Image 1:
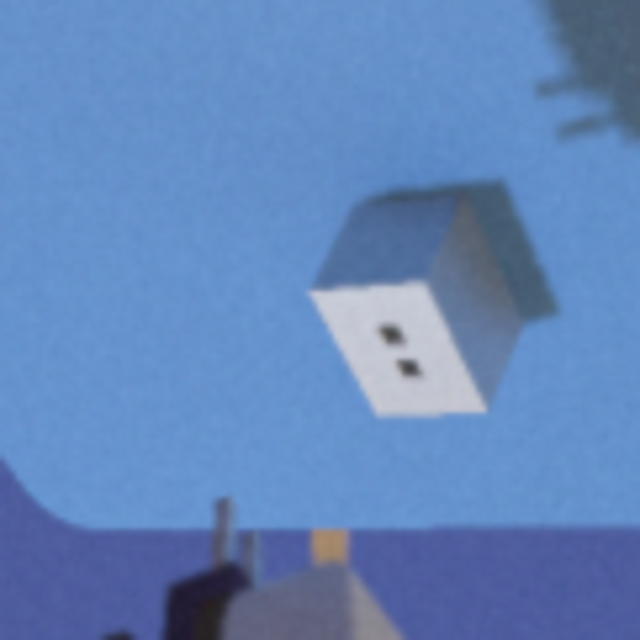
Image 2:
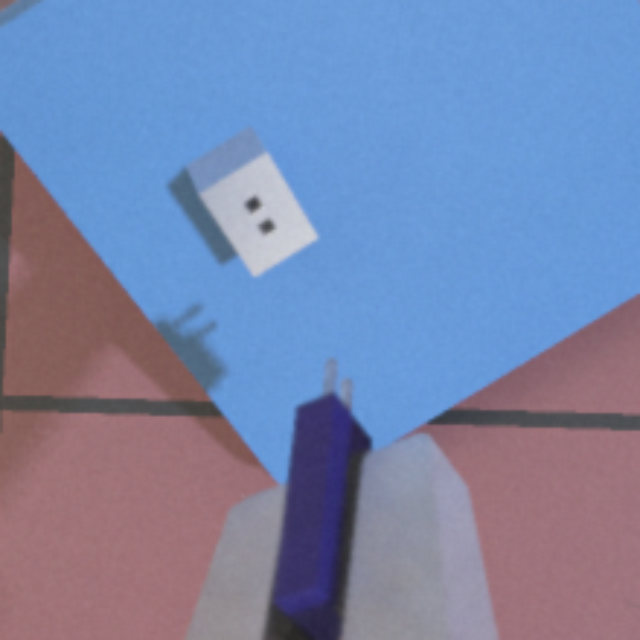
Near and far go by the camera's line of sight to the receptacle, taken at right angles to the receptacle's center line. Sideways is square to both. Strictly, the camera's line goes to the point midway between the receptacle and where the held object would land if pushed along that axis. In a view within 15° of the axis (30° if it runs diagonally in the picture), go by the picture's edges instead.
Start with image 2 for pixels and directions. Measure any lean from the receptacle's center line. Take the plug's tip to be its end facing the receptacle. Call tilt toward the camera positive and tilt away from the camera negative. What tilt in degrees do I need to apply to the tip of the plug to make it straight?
-2.2°
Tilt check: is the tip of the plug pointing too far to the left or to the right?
right
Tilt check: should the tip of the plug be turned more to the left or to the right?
left
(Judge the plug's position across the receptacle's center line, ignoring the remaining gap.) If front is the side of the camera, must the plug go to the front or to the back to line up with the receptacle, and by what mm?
To the front, 6.7 mm.
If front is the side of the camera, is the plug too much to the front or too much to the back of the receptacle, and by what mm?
Too much to the back, 6.7 mm.
